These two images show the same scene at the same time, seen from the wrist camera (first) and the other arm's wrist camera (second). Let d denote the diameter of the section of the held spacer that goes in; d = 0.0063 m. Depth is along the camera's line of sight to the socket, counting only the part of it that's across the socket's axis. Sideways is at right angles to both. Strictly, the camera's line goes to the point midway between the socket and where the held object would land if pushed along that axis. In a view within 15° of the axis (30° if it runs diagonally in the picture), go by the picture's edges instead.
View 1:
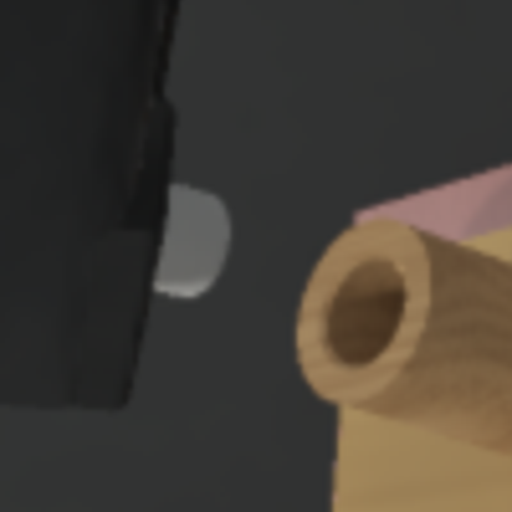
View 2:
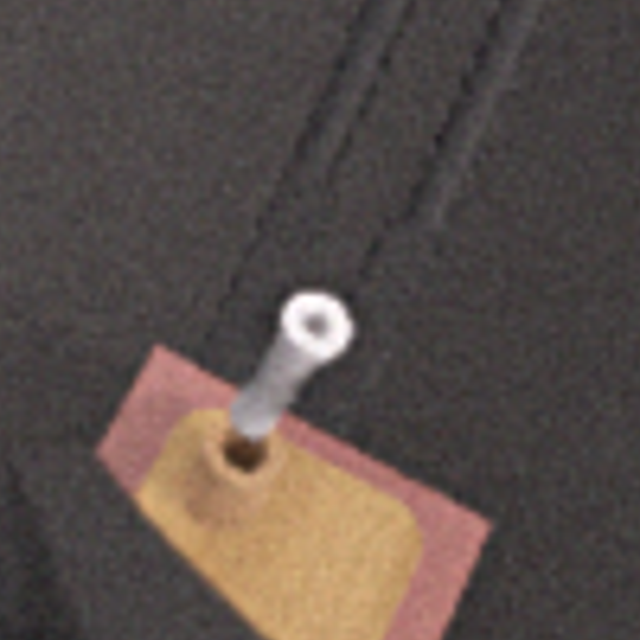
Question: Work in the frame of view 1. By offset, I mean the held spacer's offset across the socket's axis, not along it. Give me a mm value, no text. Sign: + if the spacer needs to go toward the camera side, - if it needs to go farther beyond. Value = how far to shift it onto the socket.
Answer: 2.1
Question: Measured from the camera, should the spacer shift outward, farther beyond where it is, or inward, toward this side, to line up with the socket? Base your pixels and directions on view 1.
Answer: Inward
